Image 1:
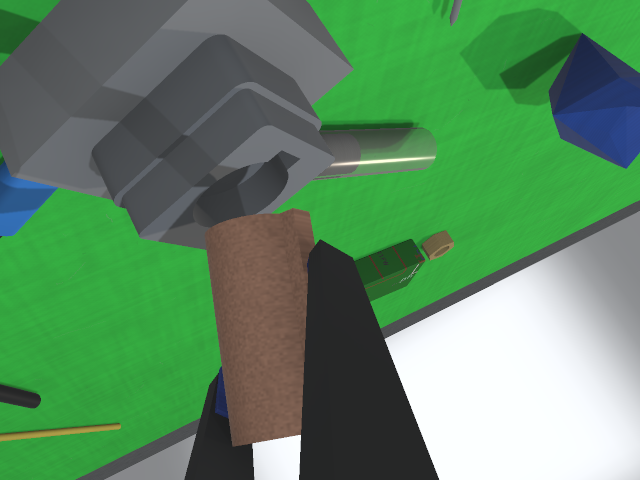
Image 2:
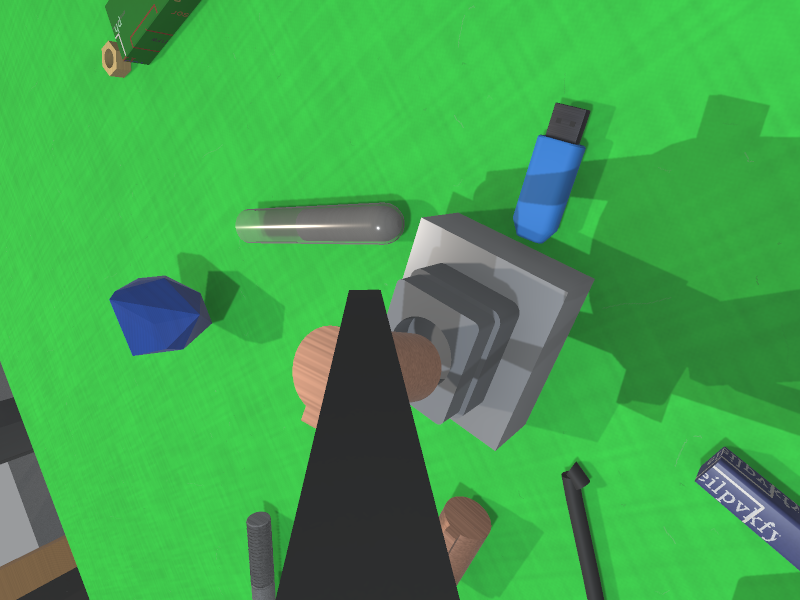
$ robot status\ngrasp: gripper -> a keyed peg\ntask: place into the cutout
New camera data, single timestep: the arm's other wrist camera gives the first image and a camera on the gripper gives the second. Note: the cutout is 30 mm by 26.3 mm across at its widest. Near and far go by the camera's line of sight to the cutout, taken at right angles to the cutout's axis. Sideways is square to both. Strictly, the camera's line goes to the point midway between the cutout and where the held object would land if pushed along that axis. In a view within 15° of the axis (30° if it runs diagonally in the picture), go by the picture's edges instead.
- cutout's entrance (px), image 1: (241, 196)
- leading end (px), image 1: (252, 229)
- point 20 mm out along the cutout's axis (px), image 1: (277, 261)
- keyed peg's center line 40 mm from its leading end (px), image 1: (278, 398)
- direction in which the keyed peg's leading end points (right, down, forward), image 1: [-0.17, -0.95, 0.26]
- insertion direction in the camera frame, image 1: [-0.47, -0.81, 0.36]
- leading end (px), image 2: (409, 367)
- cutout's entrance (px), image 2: (419, 352)
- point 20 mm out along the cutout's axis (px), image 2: (384, 368)
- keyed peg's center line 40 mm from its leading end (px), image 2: (346, 369)
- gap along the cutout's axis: 11.2 mm
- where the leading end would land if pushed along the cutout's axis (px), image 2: (428, 358)
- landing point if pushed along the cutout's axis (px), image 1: (232, 193)
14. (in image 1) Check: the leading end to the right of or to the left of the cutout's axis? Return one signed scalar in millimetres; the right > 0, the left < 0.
-1.6
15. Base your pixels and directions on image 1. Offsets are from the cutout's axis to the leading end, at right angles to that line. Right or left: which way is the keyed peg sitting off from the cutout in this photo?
left
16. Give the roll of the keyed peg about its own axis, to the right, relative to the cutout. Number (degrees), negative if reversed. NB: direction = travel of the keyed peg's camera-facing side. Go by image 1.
-9
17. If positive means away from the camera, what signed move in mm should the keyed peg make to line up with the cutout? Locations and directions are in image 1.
+3.6 mm
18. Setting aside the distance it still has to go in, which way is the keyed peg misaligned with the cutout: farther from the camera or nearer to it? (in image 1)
Nearer
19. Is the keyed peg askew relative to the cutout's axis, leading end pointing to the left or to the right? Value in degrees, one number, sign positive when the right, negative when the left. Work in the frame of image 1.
+19
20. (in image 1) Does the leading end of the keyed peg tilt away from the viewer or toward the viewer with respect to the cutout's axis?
toward
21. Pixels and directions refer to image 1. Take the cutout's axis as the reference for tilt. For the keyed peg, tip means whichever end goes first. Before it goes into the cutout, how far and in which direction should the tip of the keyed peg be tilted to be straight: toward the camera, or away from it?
7° away from the camera
